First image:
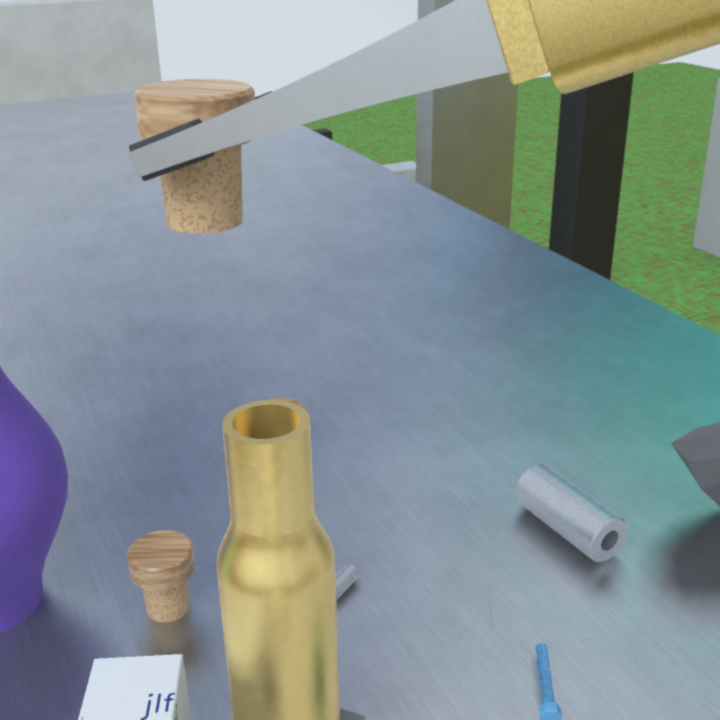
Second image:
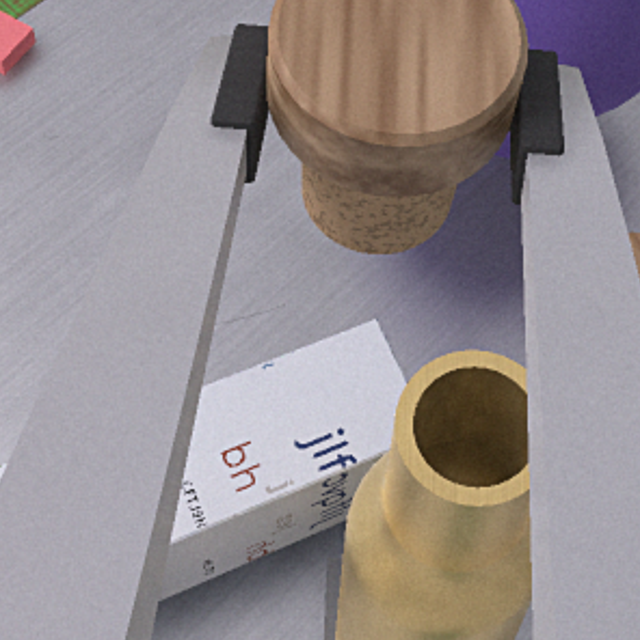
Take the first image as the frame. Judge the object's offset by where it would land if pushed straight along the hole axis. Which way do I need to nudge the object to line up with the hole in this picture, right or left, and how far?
Right, 13 mm
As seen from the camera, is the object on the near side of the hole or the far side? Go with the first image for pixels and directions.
near
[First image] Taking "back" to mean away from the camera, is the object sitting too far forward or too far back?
too far forward
